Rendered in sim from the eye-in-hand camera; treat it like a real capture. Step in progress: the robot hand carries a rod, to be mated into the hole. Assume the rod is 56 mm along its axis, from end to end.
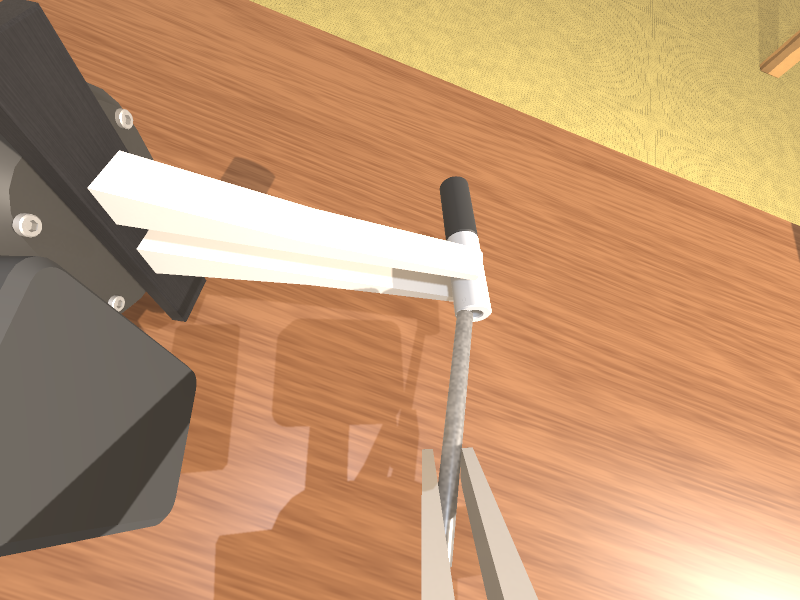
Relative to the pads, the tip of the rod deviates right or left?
Right
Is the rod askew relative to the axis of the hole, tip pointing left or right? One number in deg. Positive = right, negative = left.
11.7
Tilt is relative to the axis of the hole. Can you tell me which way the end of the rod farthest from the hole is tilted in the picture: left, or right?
Left
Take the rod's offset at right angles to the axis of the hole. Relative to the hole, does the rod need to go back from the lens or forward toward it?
Back from the lens, 4.2 mm.
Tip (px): [465, 313]
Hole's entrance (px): [473, 314]
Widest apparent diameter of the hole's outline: 17 px
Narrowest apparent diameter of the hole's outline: 8 px
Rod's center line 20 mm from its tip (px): [458, 383]
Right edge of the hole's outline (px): [482, 313]
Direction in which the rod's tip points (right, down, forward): [0.18, -0.85, 0.49]
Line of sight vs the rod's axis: 61.2 deg
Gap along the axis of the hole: 1.5 mm
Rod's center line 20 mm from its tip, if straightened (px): [475, 385]
